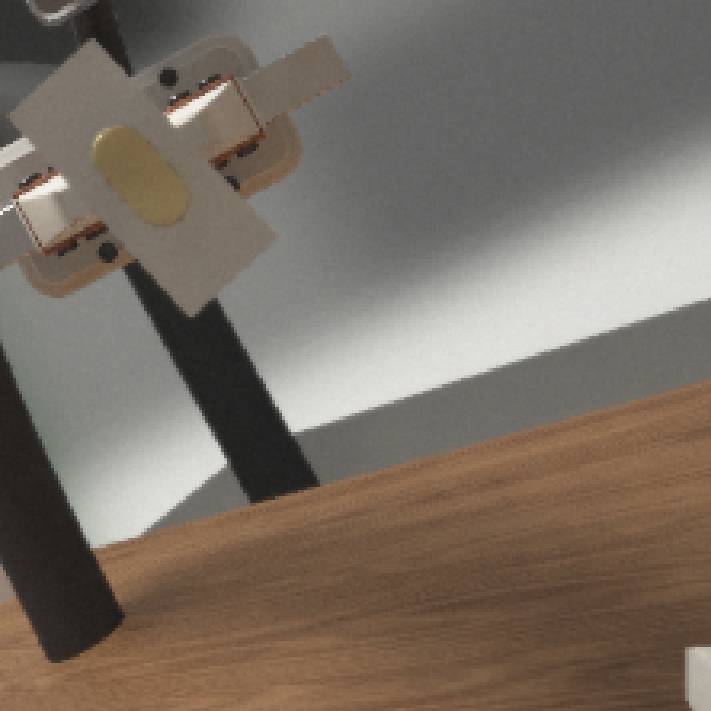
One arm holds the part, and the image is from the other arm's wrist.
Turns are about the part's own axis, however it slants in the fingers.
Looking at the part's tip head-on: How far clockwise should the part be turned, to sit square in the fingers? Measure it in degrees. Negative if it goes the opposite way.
14
